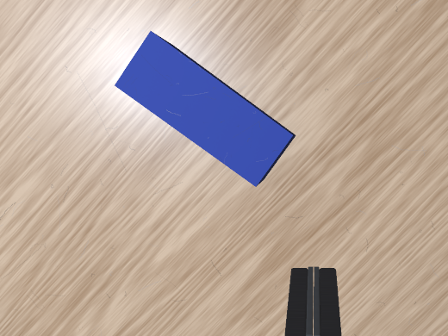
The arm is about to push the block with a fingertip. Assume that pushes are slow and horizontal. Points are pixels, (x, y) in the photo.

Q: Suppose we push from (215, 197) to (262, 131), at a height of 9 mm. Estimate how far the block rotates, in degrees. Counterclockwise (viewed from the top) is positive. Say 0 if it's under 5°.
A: 33
